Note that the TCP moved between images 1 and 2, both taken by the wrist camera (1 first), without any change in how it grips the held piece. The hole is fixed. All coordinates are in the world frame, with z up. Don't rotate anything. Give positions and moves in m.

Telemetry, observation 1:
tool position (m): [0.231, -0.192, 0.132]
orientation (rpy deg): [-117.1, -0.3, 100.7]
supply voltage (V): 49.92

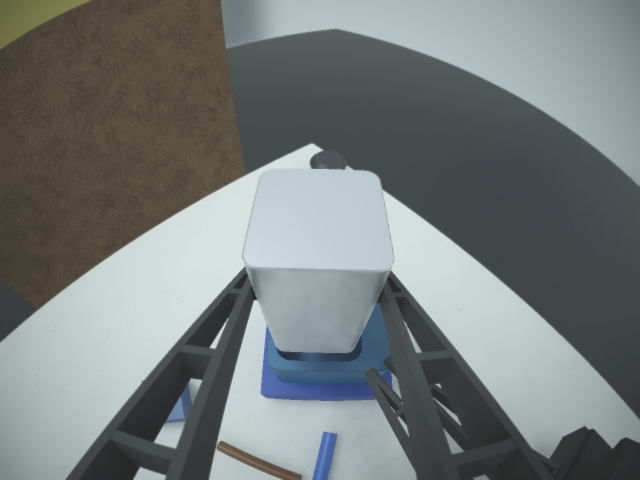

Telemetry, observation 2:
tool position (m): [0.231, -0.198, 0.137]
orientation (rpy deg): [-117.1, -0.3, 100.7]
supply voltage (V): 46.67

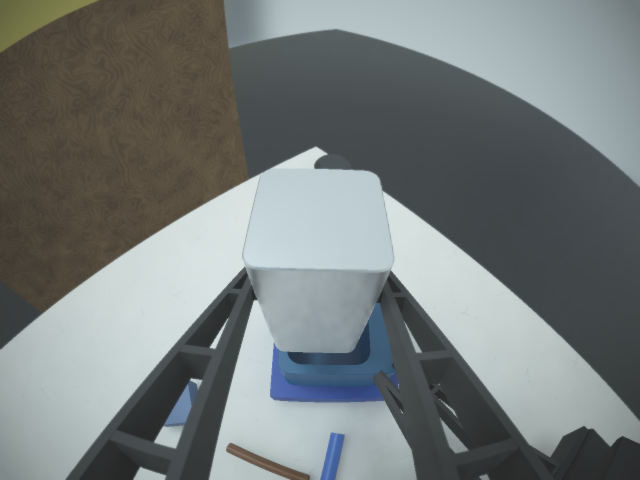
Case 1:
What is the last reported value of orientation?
[-117.1, -0.3, 100.7]

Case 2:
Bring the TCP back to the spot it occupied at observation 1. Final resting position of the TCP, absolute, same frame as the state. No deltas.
[0.231, -0.192, 0.132]
